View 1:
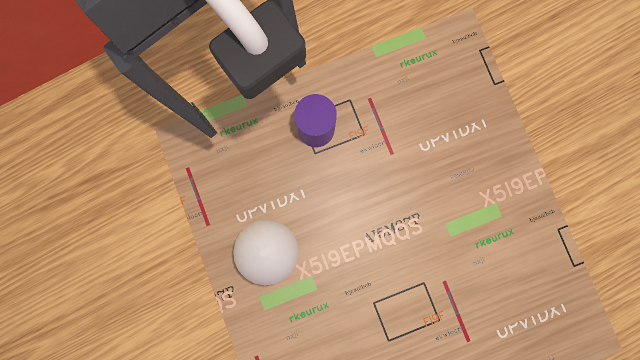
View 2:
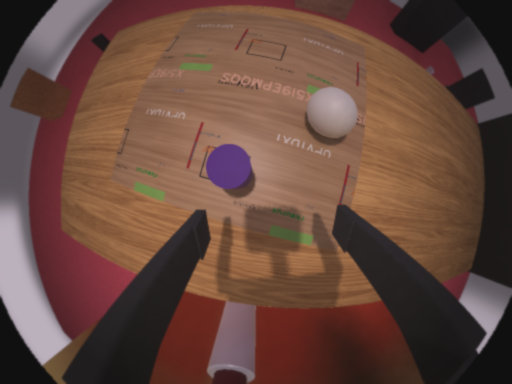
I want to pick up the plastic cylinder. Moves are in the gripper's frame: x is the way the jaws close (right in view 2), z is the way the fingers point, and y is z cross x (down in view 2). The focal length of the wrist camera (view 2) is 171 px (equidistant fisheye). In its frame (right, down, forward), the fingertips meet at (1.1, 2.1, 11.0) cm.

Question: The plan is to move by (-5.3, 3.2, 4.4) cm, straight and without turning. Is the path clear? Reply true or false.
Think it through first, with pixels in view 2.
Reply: Path of the gripper's tip: (273, 223) to (214, 229)
Height above the table: 9.0 cm to 3.8 cm
Nothing is in the way.
Answer: true
